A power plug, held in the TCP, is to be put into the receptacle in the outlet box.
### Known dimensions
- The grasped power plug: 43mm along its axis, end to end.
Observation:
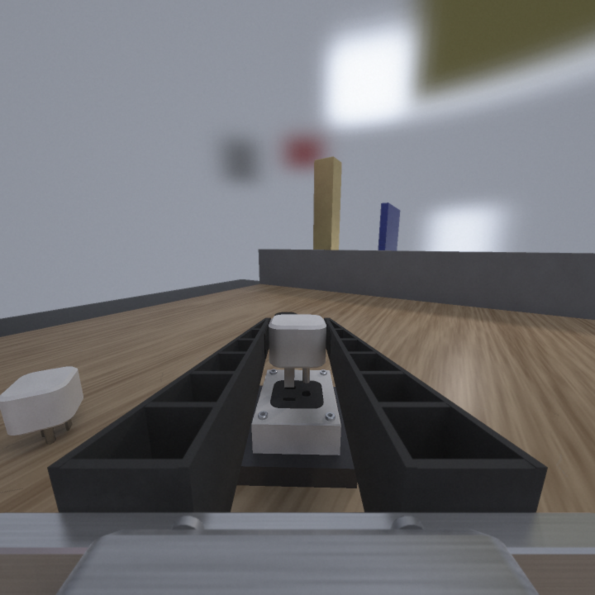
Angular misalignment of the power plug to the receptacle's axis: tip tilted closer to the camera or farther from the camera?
closer
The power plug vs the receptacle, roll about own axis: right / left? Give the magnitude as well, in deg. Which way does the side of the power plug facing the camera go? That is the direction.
2 degrees right
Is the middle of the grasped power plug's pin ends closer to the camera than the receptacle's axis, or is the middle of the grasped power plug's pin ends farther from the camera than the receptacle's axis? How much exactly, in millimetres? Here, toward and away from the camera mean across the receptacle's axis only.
1.5 mm farther
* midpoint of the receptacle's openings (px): x=297, y=393
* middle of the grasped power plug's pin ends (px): x=297, y=382
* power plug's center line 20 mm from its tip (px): x=297, y=353
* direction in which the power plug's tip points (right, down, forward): [0.00, 0.99, 0.16]
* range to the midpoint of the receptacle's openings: 17.5 cm
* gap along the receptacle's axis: 7.2 mm
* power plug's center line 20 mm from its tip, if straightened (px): x=297, y=354
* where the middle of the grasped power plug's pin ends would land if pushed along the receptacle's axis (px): x=297, y=391
